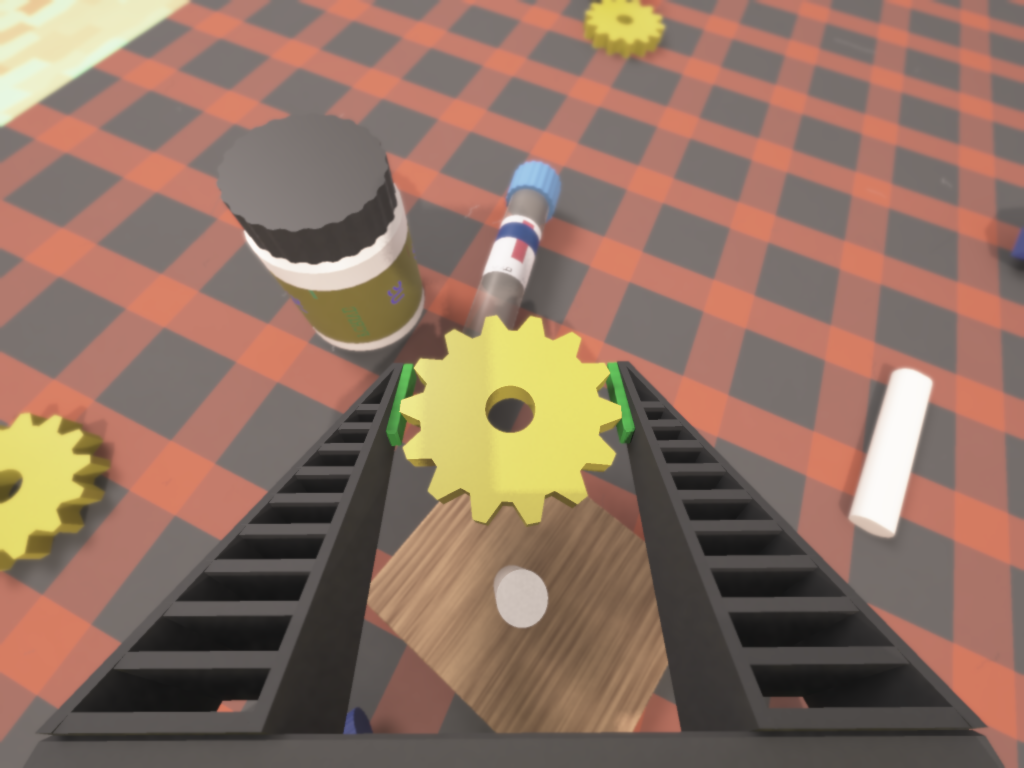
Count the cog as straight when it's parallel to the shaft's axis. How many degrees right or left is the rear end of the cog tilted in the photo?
4° left.

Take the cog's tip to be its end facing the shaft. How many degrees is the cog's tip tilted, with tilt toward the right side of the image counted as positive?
4°

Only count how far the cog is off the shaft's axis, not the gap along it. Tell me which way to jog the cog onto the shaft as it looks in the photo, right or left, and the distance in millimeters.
Right, 2 millimeters

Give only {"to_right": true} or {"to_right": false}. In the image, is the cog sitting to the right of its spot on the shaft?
{"to_right": false}

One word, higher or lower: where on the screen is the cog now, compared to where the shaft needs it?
higher
